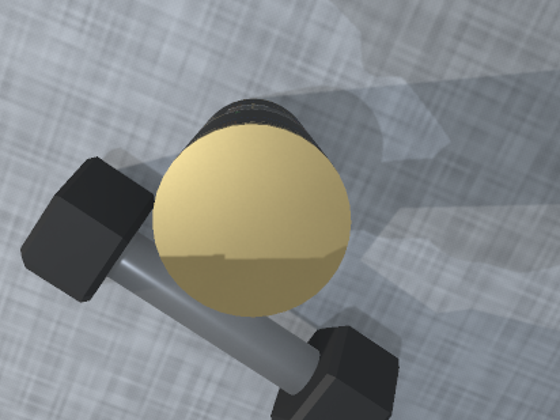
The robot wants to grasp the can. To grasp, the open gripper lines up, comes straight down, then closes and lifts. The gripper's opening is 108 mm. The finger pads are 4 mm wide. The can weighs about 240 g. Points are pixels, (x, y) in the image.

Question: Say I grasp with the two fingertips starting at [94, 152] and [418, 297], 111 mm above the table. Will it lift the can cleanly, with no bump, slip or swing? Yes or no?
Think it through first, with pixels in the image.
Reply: Way in: clear.
The fingers overlap it by 23 mm from their tips.
Width at the pads: 53 mm
Once gripped, the pads press on it about 5° from head-on.
Weight: about 240 g
Center of mass: [252, 180], 5 mm horizontally from the middle of where it's gripped
The pads can hold that.
Answer: Yes
